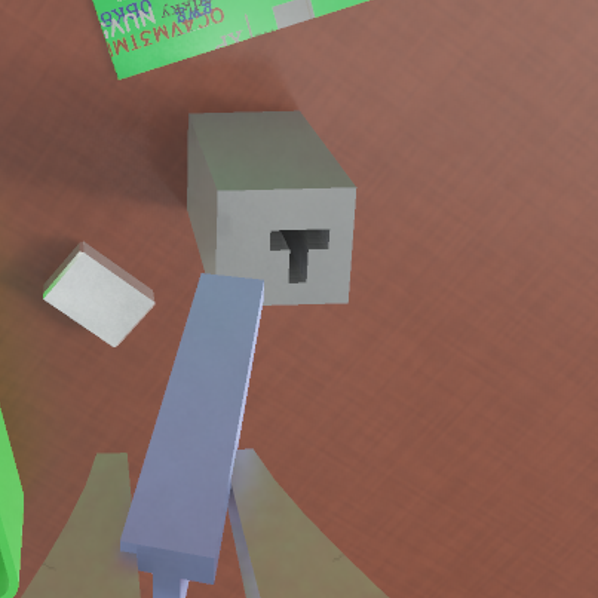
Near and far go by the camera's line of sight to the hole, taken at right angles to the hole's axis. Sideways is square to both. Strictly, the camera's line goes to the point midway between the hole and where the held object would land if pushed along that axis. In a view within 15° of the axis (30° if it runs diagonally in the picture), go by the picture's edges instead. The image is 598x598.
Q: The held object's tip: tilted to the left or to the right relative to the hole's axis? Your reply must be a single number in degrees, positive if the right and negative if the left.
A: 15

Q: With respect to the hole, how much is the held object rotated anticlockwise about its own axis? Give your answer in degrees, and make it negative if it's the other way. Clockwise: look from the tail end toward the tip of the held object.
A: 0

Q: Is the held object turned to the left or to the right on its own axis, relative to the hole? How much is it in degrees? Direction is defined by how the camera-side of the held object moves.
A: 0 degrees
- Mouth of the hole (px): (298, 256)
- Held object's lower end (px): (231, 303)
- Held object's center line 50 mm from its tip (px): (193, 469)
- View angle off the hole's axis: 30 degrees
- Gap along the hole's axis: 17.1 mm
